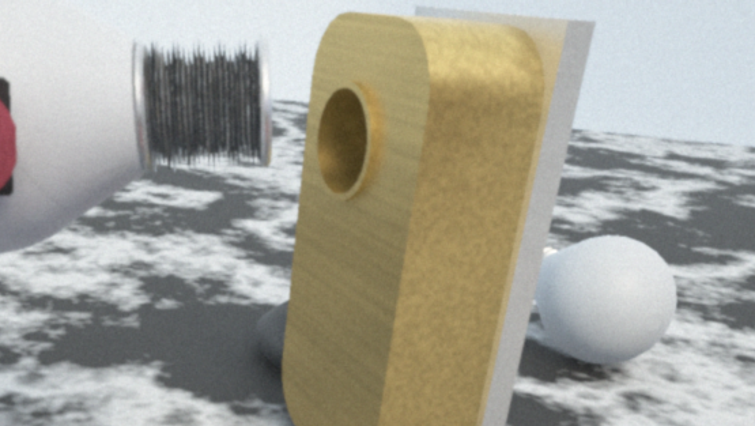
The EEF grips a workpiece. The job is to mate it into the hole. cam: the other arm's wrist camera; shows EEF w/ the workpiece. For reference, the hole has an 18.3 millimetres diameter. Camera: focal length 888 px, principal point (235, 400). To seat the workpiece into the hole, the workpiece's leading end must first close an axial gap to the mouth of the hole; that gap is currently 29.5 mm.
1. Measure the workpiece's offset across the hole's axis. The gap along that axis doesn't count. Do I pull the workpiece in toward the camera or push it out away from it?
Push it out away from the camera, 33.7 mm.
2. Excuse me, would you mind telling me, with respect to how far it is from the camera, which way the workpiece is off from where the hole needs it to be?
Too near the camera
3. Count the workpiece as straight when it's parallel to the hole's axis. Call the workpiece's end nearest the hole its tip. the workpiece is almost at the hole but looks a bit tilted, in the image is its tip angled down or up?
its tip is angled up.
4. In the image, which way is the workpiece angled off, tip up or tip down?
Tip up
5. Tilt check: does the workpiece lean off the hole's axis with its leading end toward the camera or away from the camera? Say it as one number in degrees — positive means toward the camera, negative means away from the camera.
22
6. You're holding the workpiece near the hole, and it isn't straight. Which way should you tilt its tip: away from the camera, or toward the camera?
away
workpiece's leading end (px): (268, 102)
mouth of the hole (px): (341, 141)
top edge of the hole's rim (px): (343, 87)
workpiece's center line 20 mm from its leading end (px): (116, 108)
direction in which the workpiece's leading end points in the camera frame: [1.00, -0.04, 0.00]
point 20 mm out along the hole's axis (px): (237, 140)
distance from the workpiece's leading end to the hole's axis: 34.1 mm
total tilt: 22 degrees
